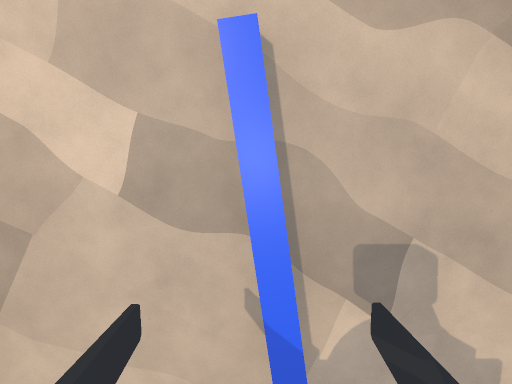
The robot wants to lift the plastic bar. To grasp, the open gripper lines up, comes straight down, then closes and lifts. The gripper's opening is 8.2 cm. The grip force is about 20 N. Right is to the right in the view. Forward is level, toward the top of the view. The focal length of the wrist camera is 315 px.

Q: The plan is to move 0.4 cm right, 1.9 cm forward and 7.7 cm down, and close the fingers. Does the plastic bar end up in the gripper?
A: Yes

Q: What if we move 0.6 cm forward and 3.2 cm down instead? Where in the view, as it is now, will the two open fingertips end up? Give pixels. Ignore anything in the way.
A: (165, 268) and (346, 267)

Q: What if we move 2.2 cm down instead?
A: (159, 291) and (352, 290)

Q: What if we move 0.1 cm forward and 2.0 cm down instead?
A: (157, 290) and (354, 289)

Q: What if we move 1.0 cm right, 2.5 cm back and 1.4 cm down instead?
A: (180, 357) and (379, 356)

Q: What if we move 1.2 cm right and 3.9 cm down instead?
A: (195, 275) and (366, 274)

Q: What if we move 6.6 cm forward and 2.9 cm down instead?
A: (157, 134) and (353, 133)

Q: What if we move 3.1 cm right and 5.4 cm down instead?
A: (237, 263) and (393, 263)
